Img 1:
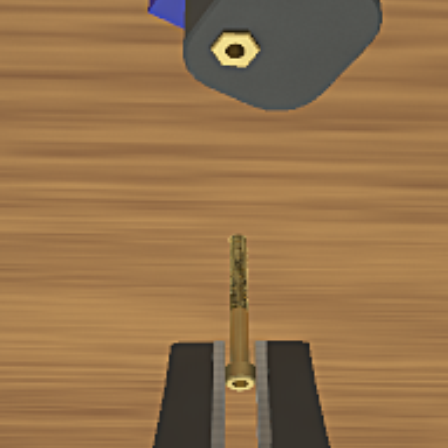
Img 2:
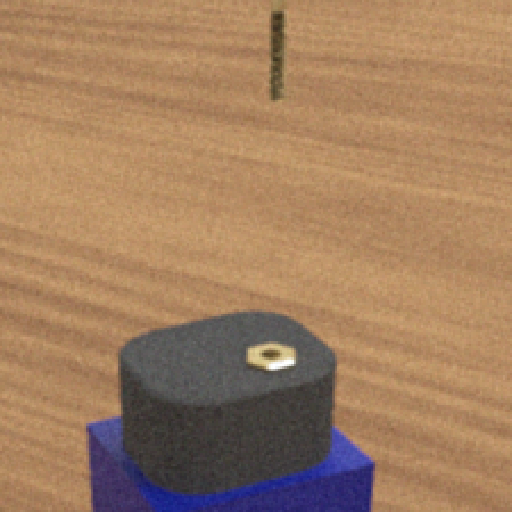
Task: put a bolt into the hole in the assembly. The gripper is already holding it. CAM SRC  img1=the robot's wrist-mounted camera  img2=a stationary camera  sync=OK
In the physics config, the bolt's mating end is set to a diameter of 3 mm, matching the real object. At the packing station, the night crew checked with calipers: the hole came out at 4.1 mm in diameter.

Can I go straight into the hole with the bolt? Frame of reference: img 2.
Yes. It's lined up and straight, so slide it straight in.

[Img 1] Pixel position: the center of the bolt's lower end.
(237, 238)

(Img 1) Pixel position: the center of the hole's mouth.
(235, 51)

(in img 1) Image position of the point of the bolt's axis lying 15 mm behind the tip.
(239, 314)

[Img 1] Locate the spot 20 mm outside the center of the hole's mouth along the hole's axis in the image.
(236, 121)

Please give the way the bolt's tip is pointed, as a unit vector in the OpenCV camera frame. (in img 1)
[-0.01, -0.77, 0.64]

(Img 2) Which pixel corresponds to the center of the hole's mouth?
(270, 354)

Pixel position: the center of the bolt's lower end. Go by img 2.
(276, 99)

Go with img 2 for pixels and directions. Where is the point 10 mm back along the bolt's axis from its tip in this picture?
(277, 38)

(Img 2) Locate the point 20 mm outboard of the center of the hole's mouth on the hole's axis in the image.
(273, 254)

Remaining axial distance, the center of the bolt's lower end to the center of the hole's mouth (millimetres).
48.0 mm

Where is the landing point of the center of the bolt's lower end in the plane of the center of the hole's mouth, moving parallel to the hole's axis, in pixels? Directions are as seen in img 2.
(269, 355)

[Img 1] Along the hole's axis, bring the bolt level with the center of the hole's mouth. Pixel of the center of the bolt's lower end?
(235, 49)
